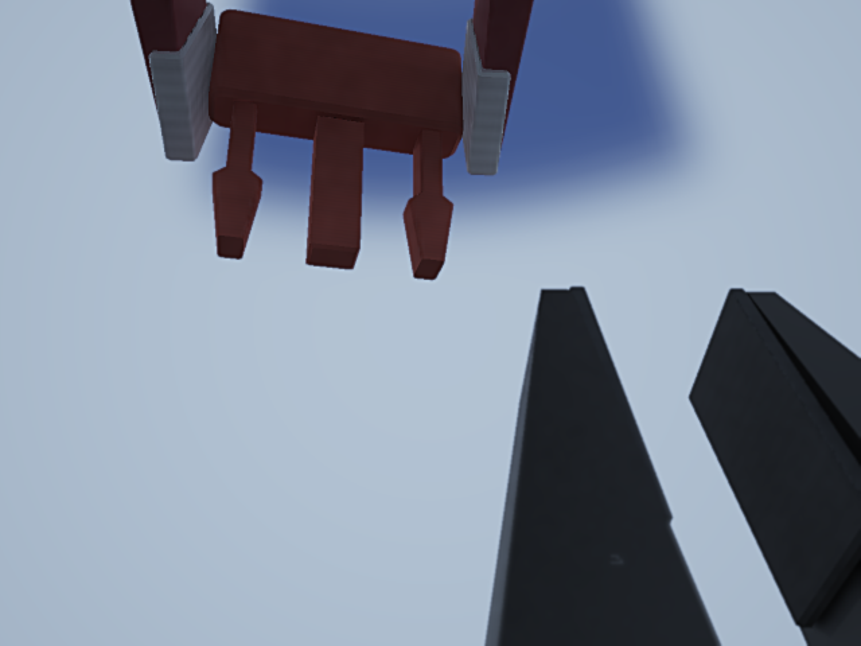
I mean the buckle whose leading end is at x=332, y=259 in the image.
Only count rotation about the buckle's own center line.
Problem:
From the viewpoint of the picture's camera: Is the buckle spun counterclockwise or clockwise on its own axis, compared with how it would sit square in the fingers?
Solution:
Clockwise
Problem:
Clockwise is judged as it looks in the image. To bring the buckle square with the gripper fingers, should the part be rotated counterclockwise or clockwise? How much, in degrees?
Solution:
10° counterclockwise
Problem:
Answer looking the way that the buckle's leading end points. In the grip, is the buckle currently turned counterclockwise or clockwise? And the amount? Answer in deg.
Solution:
10° counterclockwise
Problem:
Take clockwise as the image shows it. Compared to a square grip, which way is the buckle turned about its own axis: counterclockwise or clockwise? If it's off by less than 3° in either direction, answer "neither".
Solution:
Clockwise
